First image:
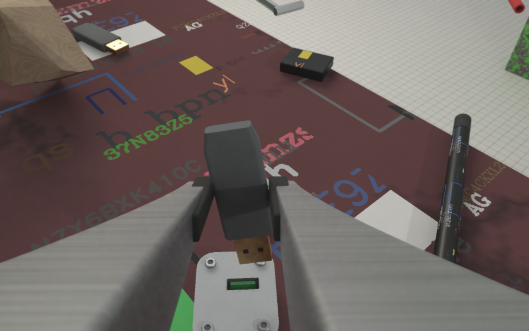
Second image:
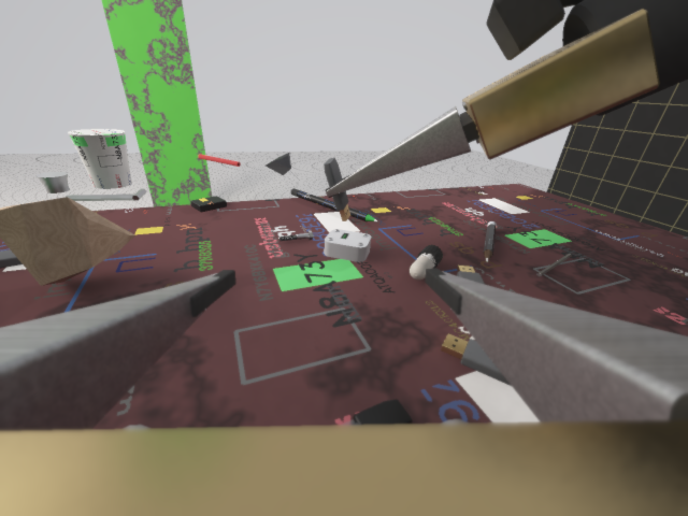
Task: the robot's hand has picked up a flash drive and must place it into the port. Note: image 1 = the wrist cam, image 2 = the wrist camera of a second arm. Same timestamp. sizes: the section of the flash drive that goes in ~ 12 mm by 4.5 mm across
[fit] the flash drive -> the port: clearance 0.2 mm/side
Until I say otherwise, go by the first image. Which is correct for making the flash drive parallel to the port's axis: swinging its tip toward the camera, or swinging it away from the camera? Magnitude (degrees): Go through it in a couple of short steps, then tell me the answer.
Tip at [256, 259]
50 mm back along its center line: [229, 133]
If it were straight, that would be at [255, 157]
The difference has a component of 31.9 px away from the camera
At about 2.22 px/mm, that's 31.9 / 2.22 = 14.4 mm
Its upper end leans asin(14.4 / 50) = 17° that way, so its tip points toward the camera
Answer: Away, 17 degrees
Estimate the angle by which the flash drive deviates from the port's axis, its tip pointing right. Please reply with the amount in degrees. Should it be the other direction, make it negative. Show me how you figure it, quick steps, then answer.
Tip at [256, 259]
50 mm back along its center line: [229, 133]
If it were straight, that would be at [255, 157]
The difference has a component of 26.0 px left
At about 3.38 px/mm, that's 26.0 / 3.38 = 7.7 mm
Its upper end leans asin(7.7 / 50) = 9° that way, so its tip points right
Answer: 9
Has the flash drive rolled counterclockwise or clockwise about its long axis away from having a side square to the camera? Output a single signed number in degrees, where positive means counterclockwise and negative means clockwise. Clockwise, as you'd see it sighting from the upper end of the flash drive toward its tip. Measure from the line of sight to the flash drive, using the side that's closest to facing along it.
-9
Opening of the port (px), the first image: [242, 283]
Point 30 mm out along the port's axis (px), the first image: [240, 236]
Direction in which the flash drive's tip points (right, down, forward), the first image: [0.16, 0.88, 0.45]
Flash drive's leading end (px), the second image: [346, 218]
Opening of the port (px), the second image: [345, 235]
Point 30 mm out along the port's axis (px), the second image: [346, 203]
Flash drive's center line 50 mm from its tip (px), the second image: [330, 163]
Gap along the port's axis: 15.0 mm
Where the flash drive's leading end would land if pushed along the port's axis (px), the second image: [345, 233]
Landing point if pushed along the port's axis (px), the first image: [256, 281]
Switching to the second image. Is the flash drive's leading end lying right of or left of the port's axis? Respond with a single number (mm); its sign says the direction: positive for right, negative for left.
0.4
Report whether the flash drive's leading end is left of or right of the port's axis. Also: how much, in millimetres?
Right, 0.4 mm
